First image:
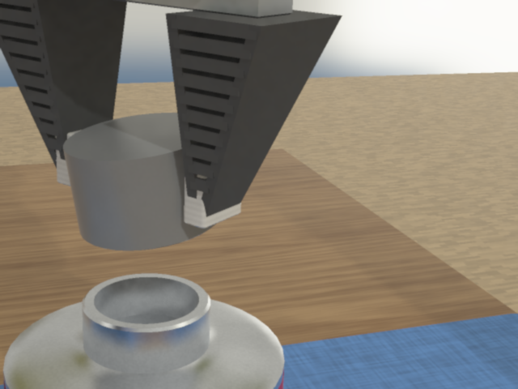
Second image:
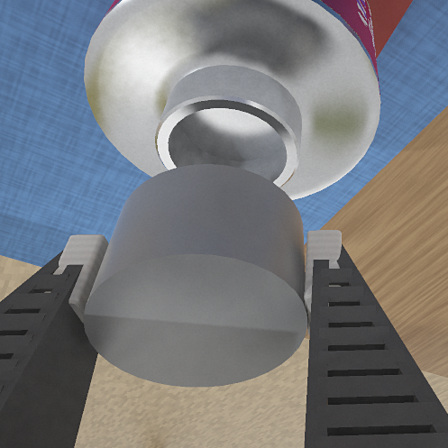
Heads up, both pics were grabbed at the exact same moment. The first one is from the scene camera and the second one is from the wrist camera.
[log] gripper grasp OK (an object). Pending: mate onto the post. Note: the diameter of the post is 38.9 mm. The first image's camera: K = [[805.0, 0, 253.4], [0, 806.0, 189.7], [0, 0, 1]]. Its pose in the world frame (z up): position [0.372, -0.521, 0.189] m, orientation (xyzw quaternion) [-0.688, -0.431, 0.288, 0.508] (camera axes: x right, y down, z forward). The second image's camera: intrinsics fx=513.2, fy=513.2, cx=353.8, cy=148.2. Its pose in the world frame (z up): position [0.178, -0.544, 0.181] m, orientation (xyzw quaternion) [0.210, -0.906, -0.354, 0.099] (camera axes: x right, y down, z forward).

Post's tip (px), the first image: [146, 299]
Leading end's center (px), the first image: [152, 218]
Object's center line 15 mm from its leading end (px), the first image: [144, 171]
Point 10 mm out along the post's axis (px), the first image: [146, 268]
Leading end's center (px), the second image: [214, 234]
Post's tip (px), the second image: [228, 153]
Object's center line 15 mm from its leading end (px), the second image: [206, 283]
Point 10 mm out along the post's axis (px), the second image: [222, 180]
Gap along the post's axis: 25.4 mm
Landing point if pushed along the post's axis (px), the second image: [229, 159]
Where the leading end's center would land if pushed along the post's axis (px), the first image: [152, 296]

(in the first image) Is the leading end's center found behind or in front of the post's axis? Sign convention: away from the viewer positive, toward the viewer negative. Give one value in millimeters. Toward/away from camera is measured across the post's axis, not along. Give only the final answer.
1.7

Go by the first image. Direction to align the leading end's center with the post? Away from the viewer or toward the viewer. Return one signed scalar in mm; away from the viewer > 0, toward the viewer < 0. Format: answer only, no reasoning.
-1.7

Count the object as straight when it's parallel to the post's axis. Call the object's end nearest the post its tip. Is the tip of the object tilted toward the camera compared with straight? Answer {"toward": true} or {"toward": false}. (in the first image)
{"toward": false}

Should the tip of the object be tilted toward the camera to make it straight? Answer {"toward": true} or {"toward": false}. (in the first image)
{"toward": true}

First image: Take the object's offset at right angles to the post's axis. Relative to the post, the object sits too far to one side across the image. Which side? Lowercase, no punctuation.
right

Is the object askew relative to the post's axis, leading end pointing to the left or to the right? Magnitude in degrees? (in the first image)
Right, 8 degrees

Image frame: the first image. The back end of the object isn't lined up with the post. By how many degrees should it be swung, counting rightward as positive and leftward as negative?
+8°

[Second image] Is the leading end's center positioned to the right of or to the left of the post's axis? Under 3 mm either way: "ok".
ok

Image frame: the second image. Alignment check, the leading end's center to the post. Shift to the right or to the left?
Left

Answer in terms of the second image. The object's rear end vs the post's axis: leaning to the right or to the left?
Right

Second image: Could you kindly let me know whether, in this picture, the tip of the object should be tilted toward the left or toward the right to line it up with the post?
The tip should be tilted toward the right.
